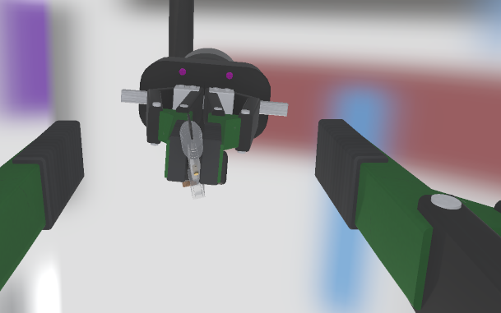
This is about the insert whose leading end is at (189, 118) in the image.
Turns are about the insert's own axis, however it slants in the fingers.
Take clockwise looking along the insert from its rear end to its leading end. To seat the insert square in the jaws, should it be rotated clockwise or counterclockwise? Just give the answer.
counterclockwise
